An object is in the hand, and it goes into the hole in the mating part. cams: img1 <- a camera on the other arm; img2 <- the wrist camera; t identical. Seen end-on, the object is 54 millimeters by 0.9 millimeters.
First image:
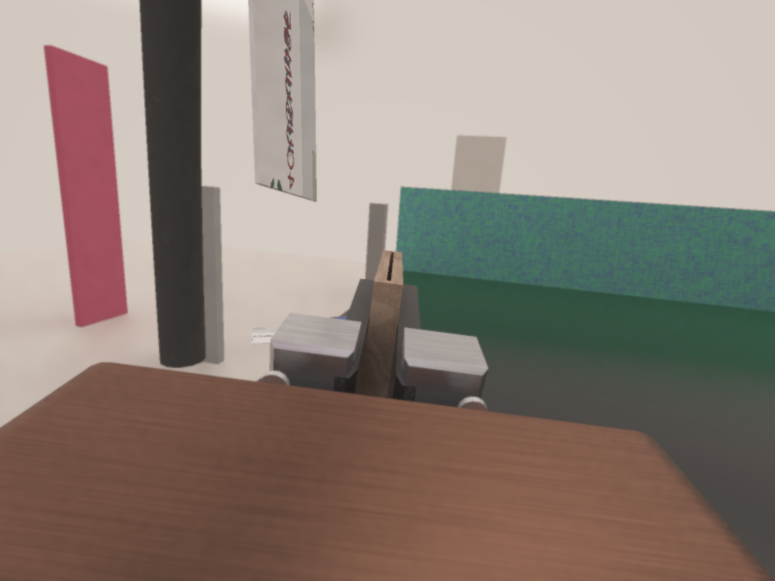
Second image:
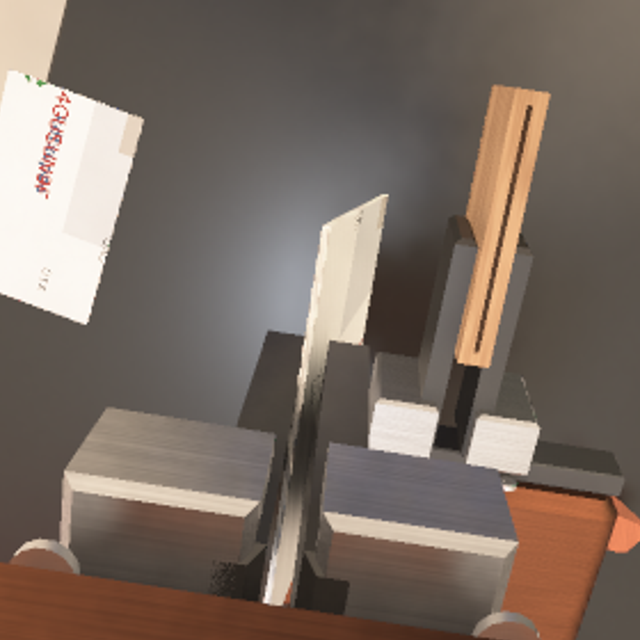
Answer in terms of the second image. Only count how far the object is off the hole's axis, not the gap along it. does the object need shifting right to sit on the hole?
yes

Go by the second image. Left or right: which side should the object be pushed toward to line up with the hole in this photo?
right

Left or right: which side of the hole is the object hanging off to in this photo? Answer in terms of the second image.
left

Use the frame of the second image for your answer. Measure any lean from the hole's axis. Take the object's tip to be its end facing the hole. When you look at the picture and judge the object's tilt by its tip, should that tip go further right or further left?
The tip should go further left.

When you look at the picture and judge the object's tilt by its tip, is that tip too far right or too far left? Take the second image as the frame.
The tip is too far right.

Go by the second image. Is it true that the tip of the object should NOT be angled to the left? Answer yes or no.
no

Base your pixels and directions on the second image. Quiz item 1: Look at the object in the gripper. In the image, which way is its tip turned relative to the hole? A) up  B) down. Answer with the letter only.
B

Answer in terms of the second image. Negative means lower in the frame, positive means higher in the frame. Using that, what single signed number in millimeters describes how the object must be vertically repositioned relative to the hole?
+16.1 mm

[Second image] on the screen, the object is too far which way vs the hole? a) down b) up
a

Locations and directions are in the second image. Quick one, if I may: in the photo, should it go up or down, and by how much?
Up, 16.1 mm
